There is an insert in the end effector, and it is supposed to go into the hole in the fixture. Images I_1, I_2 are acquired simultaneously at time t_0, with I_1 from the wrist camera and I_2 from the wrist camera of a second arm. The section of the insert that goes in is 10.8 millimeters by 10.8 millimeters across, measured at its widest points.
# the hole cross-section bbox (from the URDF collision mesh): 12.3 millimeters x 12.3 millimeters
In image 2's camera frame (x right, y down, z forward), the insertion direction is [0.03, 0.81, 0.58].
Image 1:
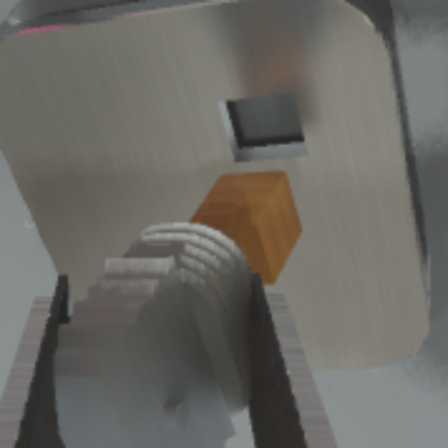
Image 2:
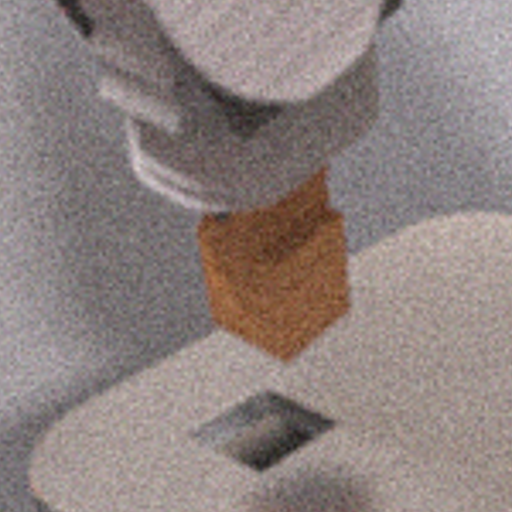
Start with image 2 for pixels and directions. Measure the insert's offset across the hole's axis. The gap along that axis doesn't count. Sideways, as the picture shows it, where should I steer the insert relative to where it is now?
Further left

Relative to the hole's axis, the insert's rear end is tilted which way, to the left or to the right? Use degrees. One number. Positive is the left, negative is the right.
-0.5

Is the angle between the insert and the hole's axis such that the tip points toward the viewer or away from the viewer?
Away

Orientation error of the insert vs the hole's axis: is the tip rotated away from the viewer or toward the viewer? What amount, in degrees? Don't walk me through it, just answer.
Away, 13.0°

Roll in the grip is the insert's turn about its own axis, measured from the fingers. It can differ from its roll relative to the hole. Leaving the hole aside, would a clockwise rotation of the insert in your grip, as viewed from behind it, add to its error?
No

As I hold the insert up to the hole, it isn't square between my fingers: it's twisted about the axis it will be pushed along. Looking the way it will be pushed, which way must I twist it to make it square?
Clockwise

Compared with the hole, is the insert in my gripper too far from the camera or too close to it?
It's too far from the camera.

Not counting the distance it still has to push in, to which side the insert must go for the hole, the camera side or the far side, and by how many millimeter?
To the camera side, 3.5 mm.

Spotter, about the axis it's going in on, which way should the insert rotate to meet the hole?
Clockwise

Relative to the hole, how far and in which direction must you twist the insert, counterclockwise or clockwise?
Twist it 4.4° clockwise.
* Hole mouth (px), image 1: [263, 128]
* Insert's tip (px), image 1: [263, 200]
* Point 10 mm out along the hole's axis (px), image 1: [255, 167]
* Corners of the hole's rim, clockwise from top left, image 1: [217, 101], [293, 92], [308, 155], [235, 162]
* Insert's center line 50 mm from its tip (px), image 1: [125, 429]
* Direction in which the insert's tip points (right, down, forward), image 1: [0.40, -0.54, 0.74]
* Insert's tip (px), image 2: [282, 319]
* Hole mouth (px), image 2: [264, 429]
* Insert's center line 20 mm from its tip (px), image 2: [264, 174]
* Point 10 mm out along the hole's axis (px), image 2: [252, 354]
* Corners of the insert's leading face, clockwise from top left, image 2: [216, 326], [278, 276], [348, 313], [287, 365]
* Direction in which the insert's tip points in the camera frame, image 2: [-0.02, 0.67, 0.74]
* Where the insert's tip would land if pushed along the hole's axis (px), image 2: [295, 407]
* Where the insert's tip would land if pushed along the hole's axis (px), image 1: [271, 154]
